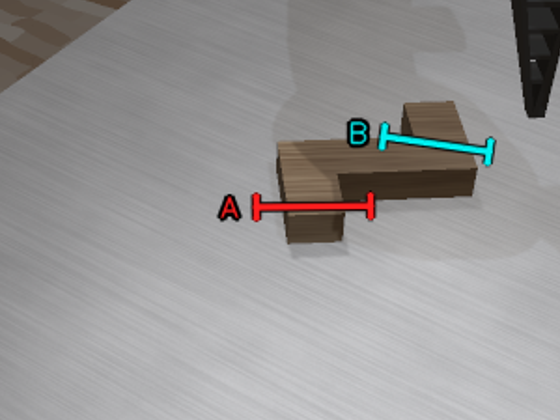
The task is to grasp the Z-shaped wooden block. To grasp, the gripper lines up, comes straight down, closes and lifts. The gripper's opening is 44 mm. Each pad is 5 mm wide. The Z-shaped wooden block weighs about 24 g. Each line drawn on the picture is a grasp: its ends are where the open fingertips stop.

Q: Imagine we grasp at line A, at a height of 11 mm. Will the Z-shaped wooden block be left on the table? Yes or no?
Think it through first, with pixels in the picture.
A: Open fingertips: (256, 207) and (370, 205)
Way in: clear.
The fingers overlap it by 4 mm from their tips.
Width at the pads: 21 mm
Once gripped, the pads press on it head-on.
Weight: about 24 g
Center of mass: (374, 169), 38 mm horizontally from the middle of where it's gripped
The pads can hold that.
Answer: No
